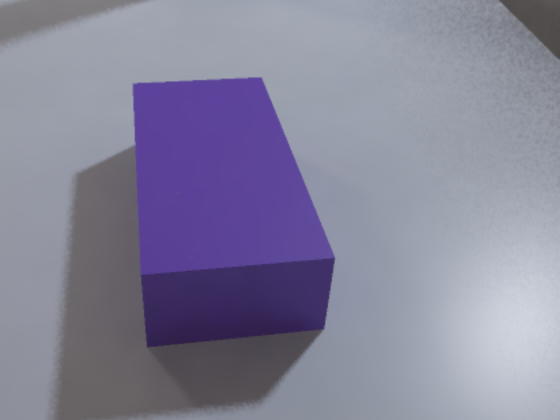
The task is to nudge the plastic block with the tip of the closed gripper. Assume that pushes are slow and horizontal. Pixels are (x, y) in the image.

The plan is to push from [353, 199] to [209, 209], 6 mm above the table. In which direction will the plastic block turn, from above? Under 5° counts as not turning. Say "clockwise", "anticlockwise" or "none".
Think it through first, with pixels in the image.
In the image, it goes mostly left.
The center of mass is at [214, 188]. Projected to the push's height, it's at [214, 208].
The push's line passes through the center of mass.
Pushing left, through the center of mass, slides it with almost no turn.
Answer: none
